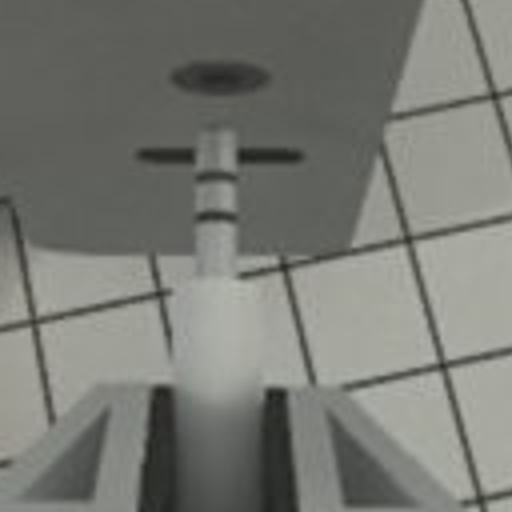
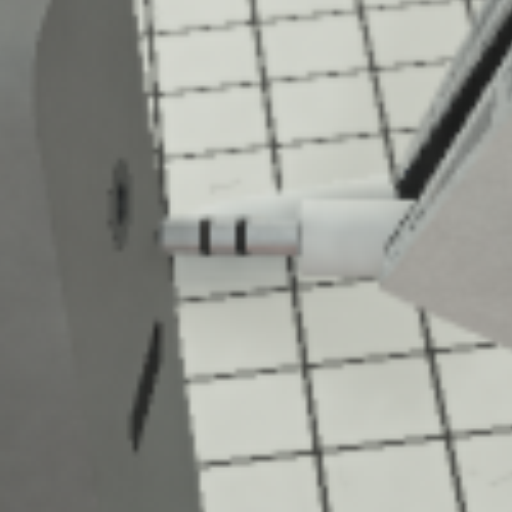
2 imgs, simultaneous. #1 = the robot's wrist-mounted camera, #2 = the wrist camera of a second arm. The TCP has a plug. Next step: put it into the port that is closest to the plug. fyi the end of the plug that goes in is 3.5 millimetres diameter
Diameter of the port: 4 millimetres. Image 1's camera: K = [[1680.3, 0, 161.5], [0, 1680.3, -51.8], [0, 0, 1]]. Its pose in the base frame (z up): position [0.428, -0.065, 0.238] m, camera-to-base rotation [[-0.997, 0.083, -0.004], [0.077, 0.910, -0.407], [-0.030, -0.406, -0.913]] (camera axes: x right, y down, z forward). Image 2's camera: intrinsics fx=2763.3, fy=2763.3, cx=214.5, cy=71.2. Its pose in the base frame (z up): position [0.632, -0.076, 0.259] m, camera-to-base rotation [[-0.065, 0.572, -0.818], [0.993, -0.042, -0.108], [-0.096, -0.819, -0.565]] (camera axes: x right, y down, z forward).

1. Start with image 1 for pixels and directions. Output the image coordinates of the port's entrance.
(220, 78)
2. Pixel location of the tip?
(215, 129)
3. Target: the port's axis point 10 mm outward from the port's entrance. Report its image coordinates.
(219, 190)
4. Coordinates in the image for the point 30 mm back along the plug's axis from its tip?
(218, 486)
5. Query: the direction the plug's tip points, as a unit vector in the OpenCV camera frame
[0.00, -0.91, 0.41]
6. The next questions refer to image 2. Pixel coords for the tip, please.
(159, 235)
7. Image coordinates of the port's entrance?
(120, 203)
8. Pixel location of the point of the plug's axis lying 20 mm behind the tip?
(366, 238)
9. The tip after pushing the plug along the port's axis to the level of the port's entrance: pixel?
(123, 235)
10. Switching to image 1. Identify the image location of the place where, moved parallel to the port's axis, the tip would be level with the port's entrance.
(215, 91)
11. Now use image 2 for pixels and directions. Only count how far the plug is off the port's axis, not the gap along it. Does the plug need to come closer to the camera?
Yes.
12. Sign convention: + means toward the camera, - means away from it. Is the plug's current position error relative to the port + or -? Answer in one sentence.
The error is -.
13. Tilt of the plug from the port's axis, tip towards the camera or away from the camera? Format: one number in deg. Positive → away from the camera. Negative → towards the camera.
0
